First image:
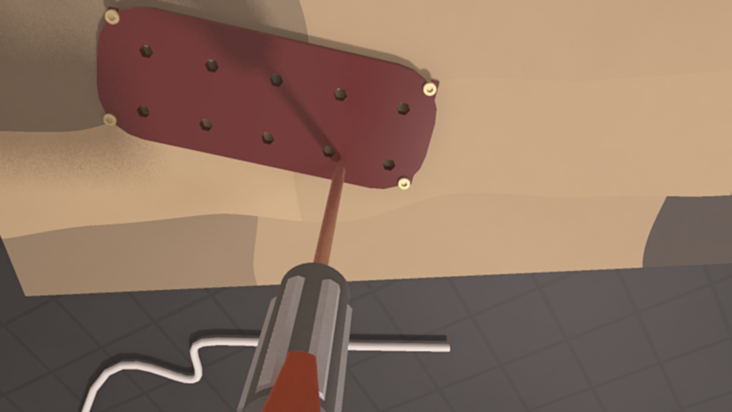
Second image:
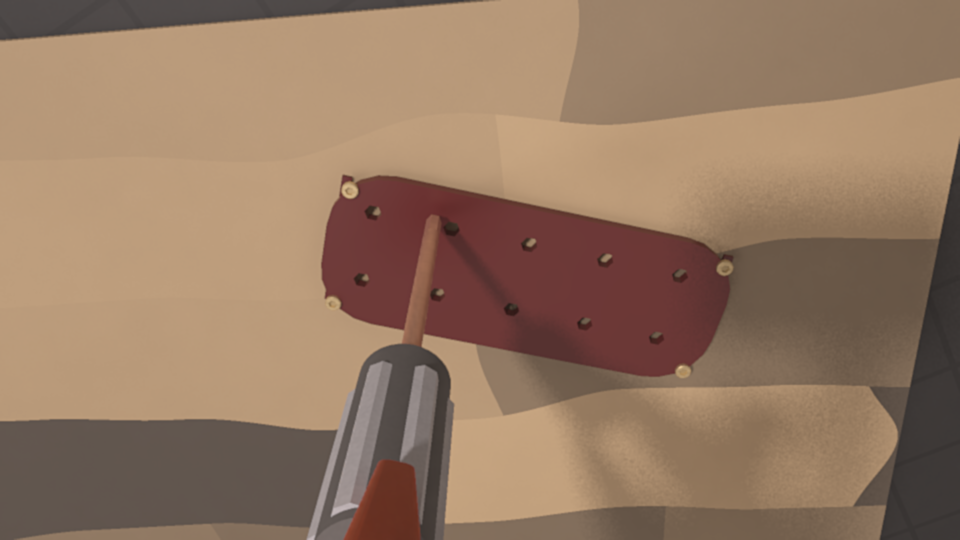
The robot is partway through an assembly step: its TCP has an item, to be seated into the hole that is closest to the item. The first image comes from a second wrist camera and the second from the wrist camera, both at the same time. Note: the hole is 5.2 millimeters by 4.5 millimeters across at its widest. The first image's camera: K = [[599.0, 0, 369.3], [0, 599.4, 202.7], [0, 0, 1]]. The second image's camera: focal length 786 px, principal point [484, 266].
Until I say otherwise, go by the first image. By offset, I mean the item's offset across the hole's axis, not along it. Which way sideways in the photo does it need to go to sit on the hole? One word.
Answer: left

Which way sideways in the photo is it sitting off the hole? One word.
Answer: right

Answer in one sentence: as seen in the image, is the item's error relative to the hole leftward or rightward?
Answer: Its error is rightward.

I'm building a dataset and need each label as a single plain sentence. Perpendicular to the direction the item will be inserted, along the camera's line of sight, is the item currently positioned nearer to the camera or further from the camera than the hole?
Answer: It is positioned further from the camera.
